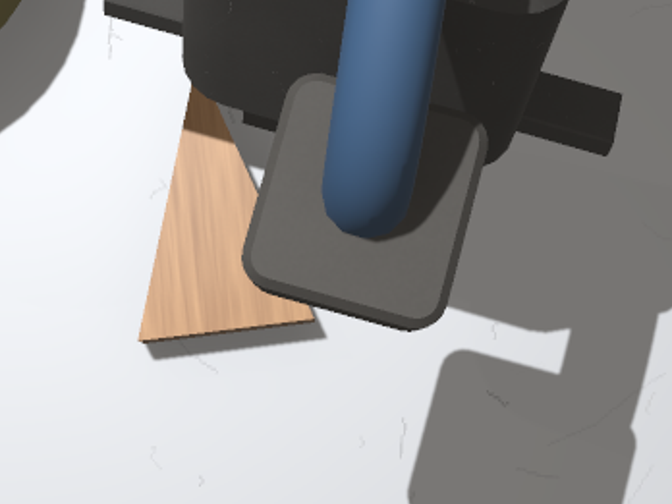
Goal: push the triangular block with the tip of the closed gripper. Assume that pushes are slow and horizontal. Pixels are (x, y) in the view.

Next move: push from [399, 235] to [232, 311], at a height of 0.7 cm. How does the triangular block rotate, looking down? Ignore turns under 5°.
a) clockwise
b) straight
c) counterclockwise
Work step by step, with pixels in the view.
In the view, it goes mostly left.
The center of mass is at [218, 240].
The push's line passes below the center of mass.
Pushing left, below the center of mass, turns it clockwise.
Answer: a
